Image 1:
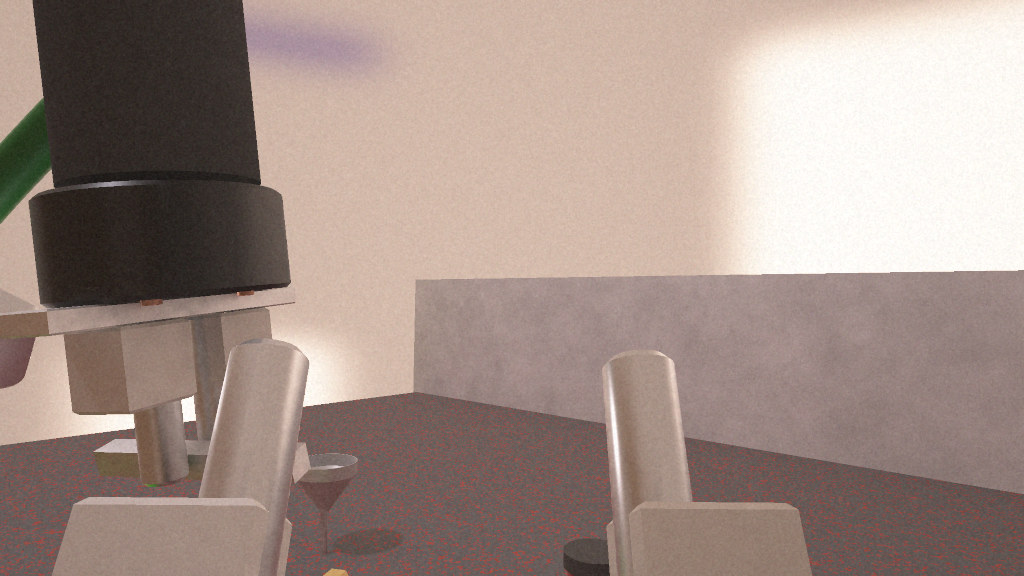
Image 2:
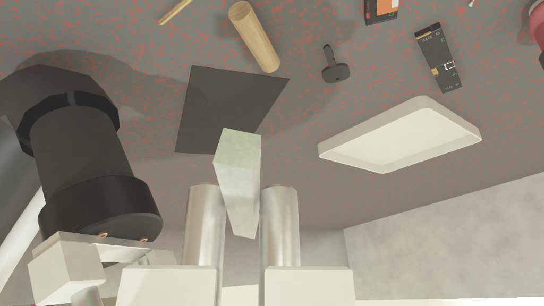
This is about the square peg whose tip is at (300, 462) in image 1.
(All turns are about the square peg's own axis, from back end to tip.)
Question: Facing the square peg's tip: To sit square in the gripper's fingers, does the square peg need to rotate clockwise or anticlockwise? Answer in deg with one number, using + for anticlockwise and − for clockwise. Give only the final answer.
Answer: -12
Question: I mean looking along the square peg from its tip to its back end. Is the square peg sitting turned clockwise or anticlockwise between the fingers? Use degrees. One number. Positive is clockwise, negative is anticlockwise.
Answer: -12
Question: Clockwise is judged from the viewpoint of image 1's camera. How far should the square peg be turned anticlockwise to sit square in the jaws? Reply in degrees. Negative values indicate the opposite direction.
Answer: -12
